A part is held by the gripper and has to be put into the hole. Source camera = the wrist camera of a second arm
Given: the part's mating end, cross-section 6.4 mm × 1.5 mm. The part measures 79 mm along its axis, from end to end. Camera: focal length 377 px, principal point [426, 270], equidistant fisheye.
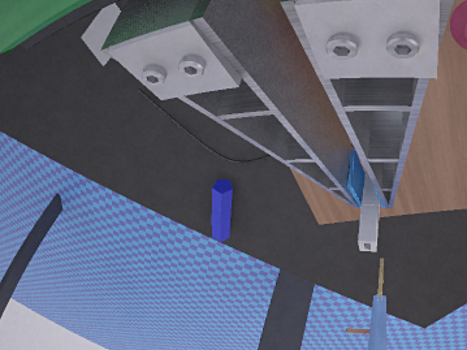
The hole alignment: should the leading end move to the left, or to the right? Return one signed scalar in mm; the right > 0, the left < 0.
-6.0

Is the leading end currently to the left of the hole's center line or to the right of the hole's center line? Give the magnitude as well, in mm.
6.0 mm right

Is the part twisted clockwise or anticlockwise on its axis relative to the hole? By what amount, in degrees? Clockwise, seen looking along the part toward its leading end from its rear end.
Can't tell exactly from this view: somewhere between 9 degrees clockwise and 27 degrees anticlockwise. A closer look or another angle would help.

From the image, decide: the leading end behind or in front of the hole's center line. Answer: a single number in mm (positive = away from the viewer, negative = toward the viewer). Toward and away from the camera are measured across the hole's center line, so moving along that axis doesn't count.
-1.3

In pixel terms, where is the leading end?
[382, 260]

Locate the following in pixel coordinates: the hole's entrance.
[367, 246]

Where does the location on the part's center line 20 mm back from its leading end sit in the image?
[379, 313]

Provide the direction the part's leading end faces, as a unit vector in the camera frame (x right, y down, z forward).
[0.03, -0.96, 0.28]

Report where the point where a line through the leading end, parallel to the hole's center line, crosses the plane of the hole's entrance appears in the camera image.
[383, 246]

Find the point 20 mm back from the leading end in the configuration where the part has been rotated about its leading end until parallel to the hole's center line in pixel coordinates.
[379, 313]
